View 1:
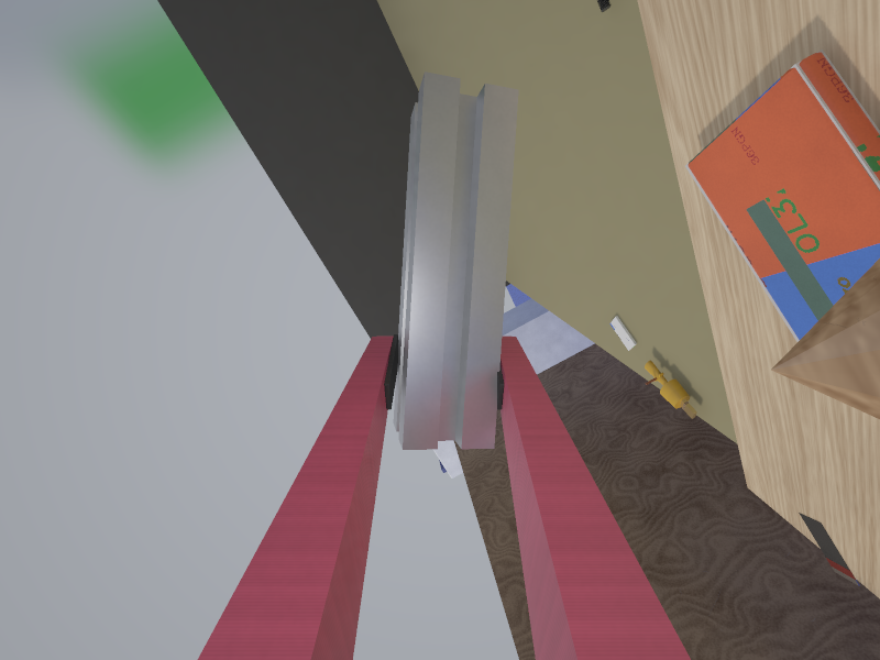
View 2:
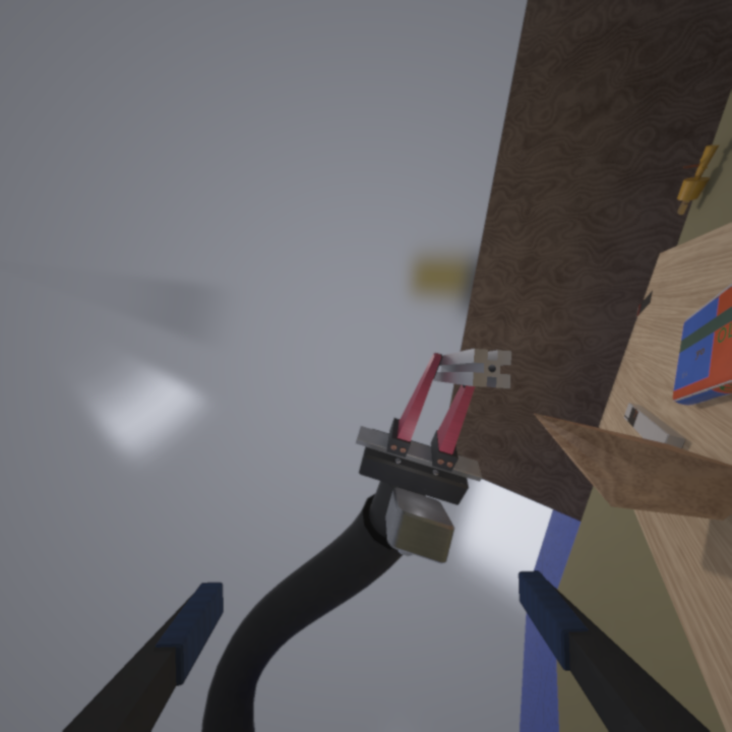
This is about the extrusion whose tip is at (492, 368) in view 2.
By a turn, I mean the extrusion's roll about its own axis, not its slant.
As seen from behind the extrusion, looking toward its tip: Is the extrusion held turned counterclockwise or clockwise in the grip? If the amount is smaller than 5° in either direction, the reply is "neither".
Clockwise

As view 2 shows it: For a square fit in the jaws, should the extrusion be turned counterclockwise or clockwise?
Clockwise
